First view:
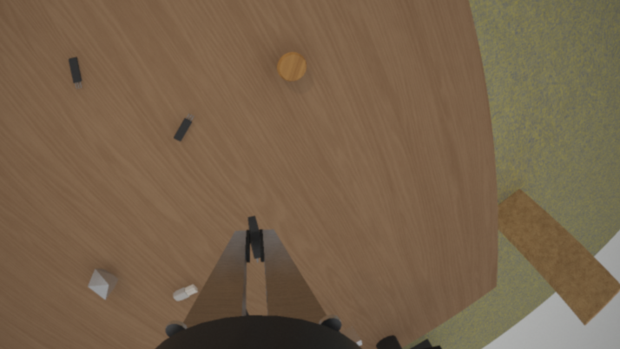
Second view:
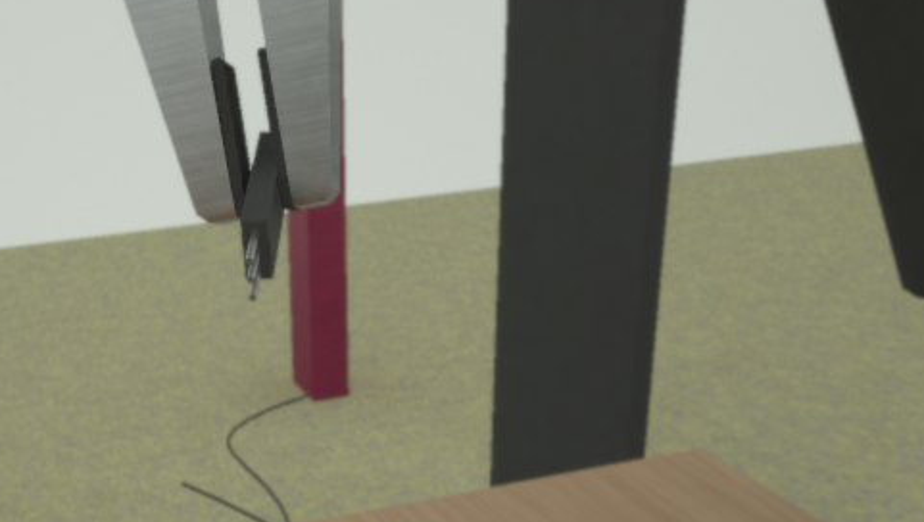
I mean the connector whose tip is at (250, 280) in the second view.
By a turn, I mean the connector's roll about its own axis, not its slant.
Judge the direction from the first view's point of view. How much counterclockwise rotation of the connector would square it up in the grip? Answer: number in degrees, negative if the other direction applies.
-11

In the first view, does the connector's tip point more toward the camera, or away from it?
Away

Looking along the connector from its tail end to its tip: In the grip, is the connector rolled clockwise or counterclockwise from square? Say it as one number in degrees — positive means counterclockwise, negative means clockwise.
11

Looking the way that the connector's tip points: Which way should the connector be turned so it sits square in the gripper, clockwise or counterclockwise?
Clockwise

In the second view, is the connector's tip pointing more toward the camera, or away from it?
Toward

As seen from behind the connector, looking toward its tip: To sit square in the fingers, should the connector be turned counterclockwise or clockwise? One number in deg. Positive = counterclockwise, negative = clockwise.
-11
